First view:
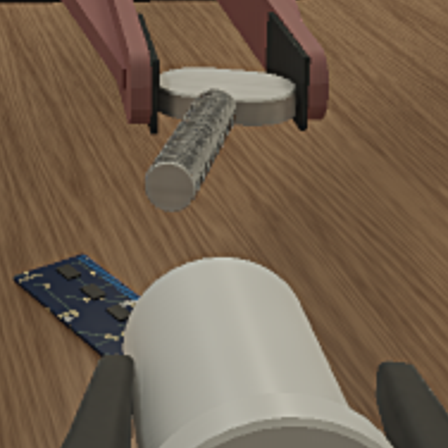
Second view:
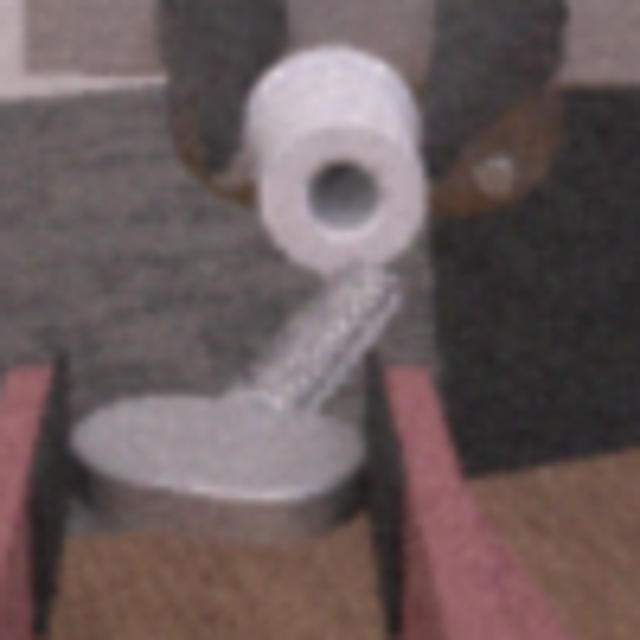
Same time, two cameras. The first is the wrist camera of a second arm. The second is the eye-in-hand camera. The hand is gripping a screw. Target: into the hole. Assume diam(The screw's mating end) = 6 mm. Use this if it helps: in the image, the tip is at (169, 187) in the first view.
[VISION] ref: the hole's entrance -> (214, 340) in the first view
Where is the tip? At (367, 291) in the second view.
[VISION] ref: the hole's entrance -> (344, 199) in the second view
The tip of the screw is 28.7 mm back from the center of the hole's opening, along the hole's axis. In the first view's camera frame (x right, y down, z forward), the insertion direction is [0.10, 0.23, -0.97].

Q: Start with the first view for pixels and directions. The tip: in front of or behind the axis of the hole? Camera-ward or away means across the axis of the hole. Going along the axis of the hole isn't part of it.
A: in front
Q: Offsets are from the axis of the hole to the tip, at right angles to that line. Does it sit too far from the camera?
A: No.
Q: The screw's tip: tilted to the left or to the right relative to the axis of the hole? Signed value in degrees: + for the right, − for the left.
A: -19
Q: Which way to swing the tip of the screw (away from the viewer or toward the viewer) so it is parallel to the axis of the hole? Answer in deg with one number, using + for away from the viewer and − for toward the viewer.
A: 8
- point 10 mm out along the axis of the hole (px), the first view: (196, 280)
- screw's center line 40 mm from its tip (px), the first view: (230, 84)
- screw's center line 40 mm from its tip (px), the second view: (190, 499)
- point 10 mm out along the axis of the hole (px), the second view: (350, 232)
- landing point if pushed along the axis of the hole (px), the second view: (346, 190)
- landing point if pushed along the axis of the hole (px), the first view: (212, 330)
